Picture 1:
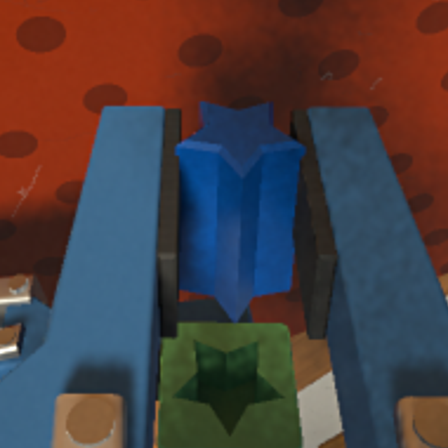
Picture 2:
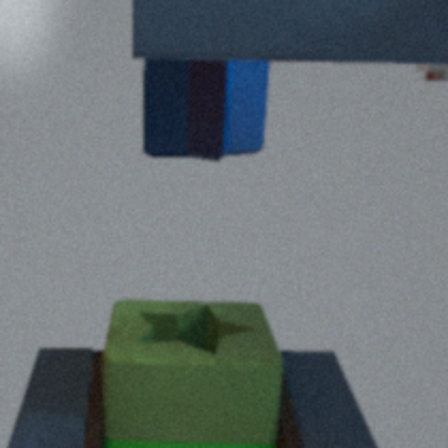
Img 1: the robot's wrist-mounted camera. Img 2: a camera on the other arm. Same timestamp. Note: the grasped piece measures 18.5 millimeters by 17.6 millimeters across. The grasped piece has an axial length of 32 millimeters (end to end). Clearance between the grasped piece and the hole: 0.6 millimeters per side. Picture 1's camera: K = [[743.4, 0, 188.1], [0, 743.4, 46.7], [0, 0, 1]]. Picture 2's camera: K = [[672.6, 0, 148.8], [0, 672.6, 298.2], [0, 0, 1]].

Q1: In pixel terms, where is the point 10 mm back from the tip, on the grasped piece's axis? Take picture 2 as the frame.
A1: (199, 82)

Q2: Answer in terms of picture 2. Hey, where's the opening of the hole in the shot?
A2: (190, 327)

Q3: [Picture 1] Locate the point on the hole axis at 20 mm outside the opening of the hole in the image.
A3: (231, 309)

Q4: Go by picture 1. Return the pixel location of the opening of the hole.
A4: (227, 380)

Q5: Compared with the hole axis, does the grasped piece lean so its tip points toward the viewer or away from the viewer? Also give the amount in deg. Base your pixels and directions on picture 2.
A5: 0 degrees

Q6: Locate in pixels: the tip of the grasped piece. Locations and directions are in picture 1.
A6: (232, 278)

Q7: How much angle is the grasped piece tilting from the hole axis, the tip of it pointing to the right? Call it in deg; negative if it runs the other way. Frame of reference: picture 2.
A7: 0

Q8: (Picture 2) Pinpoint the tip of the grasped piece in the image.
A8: (197, 153)

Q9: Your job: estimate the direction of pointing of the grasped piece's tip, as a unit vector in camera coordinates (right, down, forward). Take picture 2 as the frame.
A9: [-0.02, 0.94, 0.35]

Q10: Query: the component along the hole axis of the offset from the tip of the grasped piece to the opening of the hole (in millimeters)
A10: 27.8

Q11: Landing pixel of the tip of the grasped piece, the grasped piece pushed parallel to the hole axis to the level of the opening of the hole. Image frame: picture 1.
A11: (227, 380)

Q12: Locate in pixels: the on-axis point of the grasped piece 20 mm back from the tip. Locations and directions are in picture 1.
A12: (236, 188)

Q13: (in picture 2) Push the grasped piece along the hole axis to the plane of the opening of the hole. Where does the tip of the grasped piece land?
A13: (190, 327)
